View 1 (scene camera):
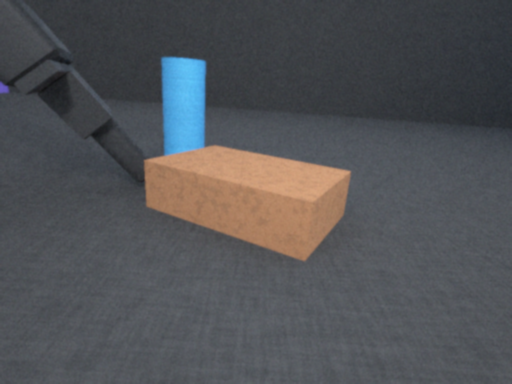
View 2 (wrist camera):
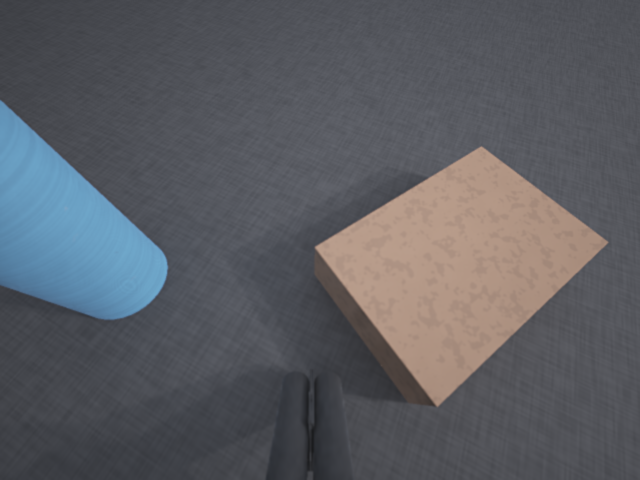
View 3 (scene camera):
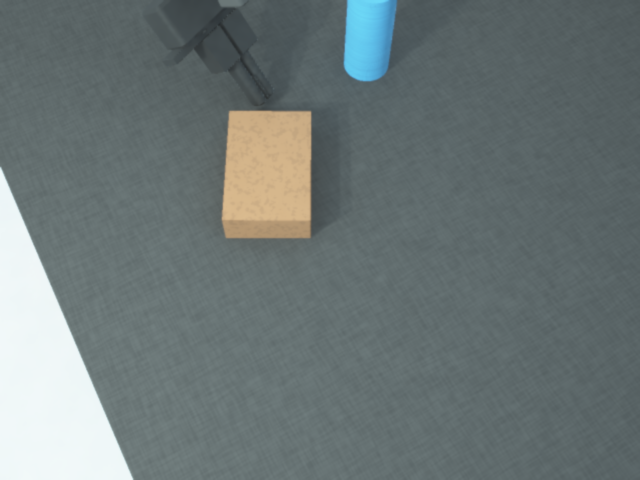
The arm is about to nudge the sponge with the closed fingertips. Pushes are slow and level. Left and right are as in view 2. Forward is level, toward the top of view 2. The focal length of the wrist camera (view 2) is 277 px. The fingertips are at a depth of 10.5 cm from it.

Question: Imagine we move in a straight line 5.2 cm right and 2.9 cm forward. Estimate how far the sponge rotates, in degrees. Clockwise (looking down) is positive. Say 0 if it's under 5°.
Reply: -14

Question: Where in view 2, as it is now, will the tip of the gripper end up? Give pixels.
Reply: (432, 312)

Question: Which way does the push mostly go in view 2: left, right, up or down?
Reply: right

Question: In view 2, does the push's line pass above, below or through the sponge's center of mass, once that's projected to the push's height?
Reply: Below it

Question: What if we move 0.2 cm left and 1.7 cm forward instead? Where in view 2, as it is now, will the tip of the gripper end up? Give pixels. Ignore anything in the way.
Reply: (306, 342)

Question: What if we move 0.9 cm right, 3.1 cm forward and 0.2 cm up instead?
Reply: (333, 305)

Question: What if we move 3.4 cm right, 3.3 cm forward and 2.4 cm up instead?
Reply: (406, 285)
